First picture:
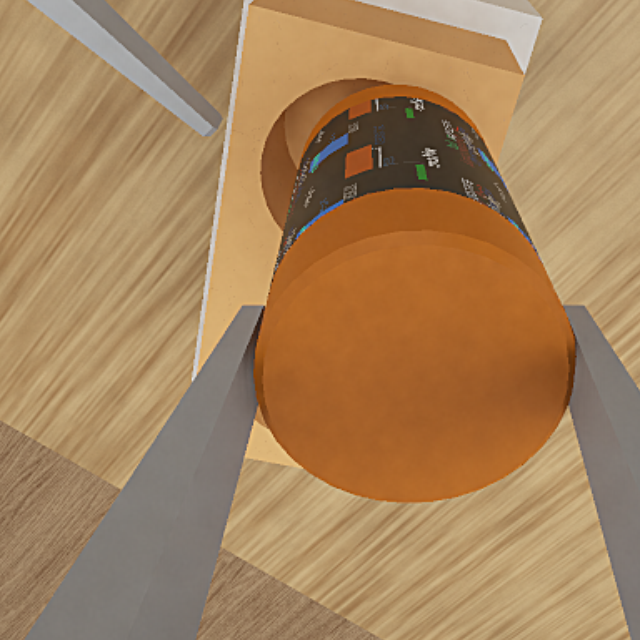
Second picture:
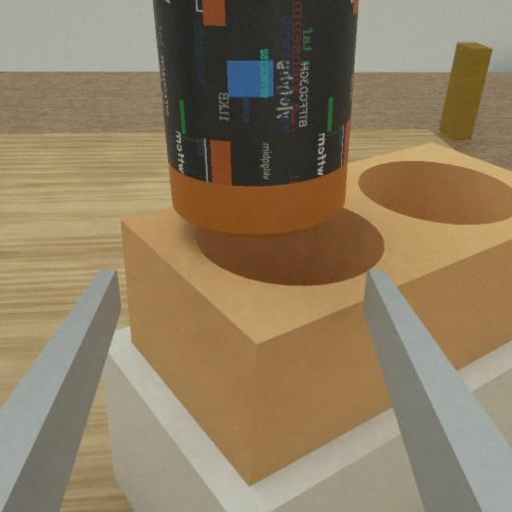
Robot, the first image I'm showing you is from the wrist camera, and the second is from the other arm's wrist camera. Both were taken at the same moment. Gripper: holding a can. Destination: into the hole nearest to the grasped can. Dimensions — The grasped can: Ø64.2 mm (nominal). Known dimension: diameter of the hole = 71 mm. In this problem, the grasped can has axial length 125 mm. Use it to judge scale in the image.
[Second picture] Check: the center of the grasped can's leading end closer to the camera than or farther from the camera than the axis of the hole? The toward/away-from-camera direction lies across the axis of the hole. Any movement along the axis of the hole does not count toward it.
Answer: Farther
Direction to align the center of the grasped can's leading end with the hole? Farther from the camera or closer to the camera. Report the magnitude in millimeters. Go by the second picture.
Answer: Closer, 3.9 mm
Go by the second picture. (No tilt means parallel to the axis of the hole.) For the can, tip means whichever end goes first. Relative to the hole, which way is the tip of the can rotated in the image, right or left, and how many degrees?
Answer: Right, 3.3 degrees
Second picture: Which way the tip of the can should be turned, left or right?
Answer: It should be turned to the left.
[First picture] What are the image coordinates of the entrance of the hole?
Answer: [361, 180]
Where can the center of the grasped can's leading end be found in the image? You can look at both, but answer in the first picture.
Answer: [395, 179]
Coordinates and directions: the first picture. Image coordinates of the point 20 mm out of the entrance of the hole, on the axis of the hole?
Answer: [358, 201]
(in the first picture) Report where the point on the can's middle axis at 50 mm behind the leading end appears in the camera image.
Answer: [401, 237]
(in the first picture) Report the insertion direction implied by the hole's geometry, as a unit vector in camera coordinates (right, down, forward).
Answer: [0.00, -0.49, 0.87]
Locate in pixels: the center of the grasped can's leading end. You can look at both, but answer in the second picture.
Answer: [258, 200]
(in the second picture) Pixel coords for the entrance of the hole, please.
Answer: [289, 235]
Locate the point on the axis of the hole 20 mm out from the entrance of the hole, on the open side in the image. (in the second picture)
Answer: [293, 185]
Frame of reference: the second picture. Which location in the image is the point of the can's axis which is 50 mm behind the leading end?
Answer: [256, 61]
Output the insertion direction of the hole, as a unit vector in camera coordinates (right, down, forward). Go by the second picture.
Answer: [-0.03, 0.86, 0.52]
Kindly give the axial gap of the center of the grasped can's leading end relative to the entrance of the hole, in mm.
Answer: 11.7 mm
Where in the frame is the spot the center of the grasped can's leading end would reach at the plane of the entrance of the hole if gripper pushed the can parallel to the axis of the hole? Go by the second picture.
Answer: [256, 228]
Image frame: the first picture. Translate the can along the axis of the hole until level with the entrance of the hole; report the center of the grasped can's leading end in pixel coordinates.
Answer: [396, 168]
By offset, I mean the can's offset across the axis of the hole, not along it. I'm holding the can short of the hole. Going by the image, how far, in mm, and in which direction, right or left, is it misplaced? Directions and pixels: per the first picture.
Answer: 11.5 mm, right
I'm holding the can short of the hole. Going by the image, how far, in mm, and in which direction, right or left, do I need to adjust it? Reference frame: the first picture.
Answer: 11.5 mm, left
